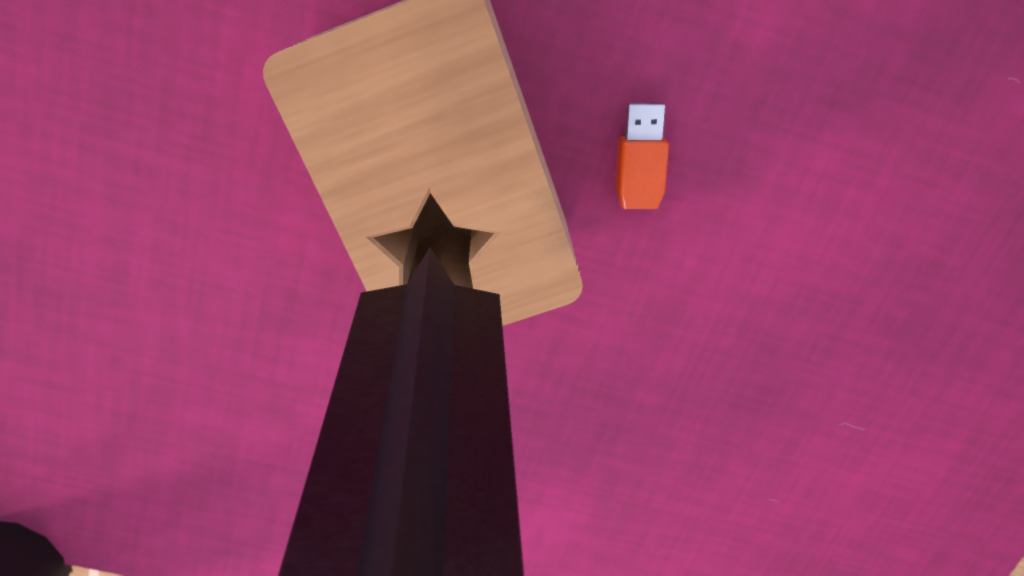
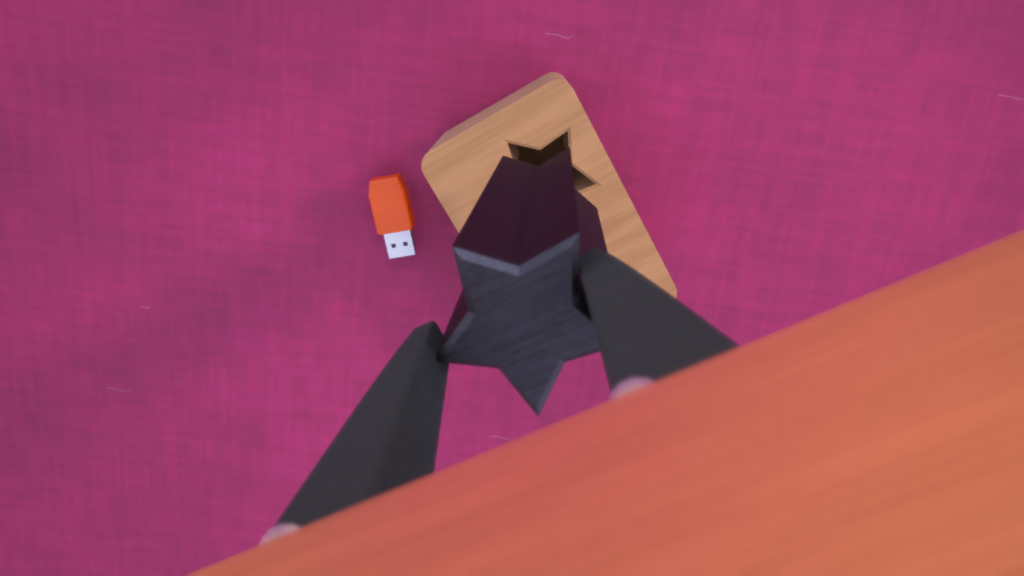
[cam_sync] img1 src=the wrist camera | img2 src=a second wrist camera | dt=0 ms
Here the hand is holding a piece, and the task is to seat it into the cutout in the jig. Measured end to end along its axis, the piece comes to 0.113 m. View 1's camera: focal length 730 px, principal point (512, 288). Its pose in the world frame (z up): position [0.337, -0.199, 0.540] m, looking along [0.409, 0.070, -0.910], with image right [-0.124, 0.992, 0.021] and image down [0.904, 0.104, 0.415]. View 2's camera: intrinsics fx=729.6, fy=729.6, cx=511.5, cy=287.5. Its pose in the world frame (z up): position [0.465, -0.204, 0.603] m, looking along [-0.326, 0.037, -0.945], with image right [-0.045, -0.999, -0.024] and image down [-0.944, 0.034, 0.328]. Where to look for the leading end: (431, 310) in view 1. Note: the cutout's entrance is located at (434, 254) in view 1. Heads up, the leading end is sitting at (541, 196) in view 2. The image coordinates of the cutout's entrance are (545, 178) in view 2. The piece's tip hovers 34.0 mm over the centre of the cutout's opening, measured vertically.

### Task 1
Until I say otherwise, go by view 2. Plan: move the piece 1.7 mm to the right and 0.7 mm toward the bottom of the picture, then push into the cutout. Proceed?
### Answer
No. Swing the piece's tail end 2 degrees to the right, pivoting on its leading end. Roll it 4 degrees anticlockwise, as seen from its tail end. Then make that move, and guide it straight in.
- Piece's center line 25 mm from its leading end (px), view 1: (425, 365)
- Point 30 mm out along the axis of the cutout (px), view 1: (425, 300)
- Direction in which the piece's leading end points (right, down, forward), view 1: [-0.05, -0.44, 0.90]
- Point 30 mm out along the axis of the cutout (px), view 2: (547, 195)
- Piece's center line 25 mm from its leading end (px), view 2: (539, 212)
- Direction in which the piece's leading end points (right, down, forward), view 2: [0.06, -0.30, 0.95]
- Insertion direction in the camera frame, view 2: [0.02, -0.33, 0.94]
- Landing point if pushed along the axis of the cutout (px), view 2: (540, 176)
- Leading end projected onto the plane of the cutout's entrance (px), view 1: (440, 258)
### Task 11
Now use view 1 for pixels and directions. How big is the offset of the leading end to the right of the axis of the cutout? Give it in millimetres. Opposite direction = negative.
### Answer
+1.8
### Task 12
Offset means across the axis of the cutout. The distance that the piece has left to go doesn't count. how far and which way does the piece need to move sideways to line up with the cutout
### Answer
1.8 mm left
